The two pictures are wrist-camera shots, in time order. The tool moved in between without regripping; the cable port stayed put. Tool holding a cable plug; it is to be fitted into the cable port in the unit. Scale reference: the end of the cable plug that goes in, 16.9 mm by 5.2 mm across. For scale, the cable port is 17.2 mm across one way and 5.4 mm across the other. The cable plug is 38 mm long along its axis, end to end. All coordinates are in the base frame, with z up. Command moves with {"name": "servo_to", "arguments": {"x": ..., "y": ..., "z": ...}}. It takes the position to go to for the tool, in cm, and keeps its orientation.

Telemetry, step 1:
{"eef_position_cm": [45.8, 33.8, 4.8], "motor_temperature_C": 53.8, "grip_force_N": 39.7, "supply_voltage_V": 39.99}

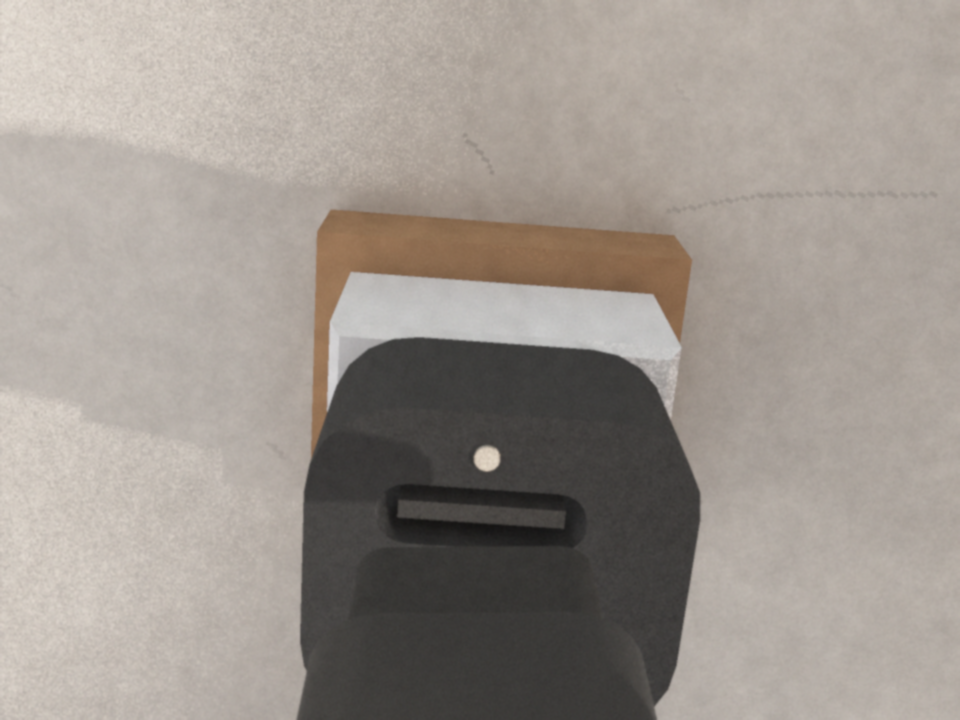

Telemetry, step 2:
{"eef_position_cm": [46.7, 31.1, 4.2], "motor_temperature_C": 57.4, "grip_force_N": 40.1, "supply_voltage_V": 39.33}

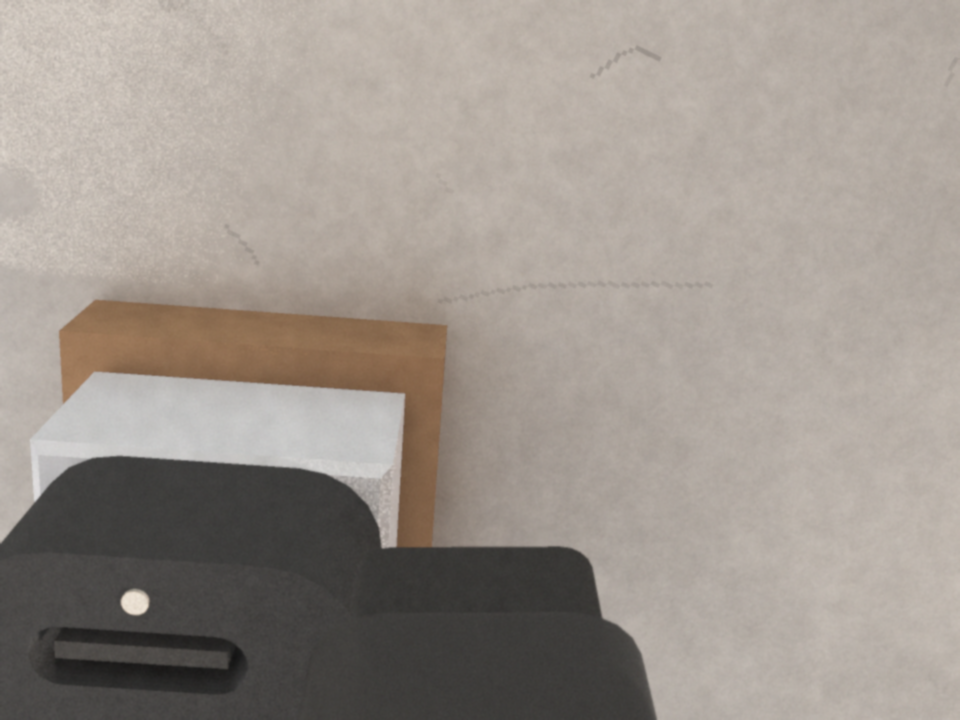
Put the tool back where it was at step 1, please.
{"name": "servo_to", "arguments": {"x": 45.8, "y": 33.8, "z": 4.8}}

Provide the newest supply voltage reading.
39.33 V
